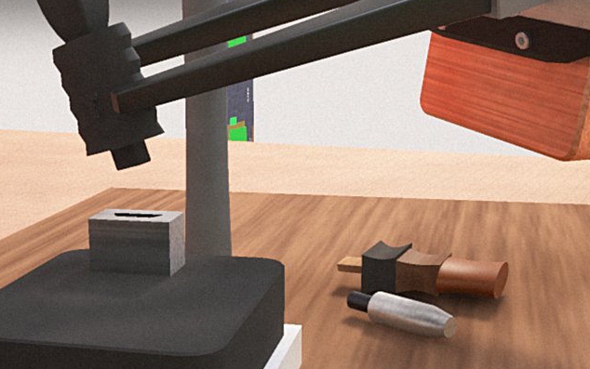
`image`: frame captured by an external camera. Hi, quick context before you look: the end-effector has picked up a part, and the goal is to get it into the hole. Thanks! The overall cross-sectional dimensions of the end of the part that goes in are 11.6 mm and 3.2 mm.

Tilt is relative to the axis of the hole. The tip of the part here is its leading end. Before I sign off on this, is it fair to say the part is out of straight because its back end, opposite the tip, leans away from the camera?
Yes
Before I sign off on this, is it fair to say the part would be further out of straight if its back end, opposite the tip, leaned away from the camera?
Yes
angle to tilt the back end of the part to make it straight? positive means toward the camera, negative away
+4°
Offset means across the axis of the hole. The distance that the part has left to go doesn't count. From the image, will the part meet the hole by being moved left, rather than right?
No
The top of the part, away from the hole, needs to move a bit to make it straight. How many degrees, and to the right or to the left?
17° to the right
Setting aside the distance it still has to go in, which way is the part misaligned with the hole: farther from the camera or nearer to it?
Farther
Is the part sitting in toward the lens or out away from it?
out
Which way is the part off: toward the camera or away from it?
Away from the camera, 2 mm.
